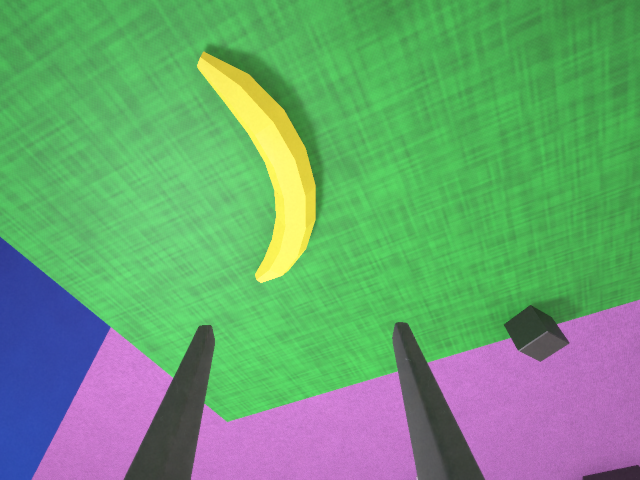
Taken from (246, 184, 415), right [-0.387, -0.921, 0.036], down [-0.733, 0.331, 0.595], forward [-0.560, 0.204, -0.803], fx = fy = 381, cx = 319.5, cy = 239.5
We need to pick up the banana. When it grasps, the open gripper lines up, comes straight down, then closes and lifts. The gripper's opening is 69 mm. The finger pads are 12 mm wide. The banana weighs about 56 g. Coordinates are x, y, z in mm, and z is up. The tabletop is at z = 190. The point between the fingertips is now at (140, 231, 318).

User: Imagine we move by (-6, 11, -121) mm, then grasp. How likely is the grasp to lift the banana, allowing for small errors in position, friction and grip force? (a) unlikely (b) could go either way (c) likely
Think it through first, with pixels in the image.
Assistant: Open fingertips: (238, 196) and (344, 196)
Their height above the table: 6 mm
Way in: clear.
The fingers overlap it by 16 mm from their tips.
Width at the pads: 25 mm
Once gripped, the pads press on it head-on.
Weight: about 56 g
Center of mass: (280, 189), 12 mm horizontally from the middle of where it's gripped
The pads can hold that.
Answer: c

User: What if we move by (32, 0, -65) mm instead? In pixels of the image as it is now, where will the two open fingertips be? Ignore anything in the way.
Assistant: (202, 182) and (348, 183)

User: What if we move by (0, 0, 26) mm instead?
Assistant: (198, 396) and (408, 392)

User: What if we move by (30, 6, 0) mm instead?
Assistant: (150, 287) and (352, 285)

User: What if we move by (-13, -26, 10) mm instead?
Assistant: (288, 356) and (474, 353)
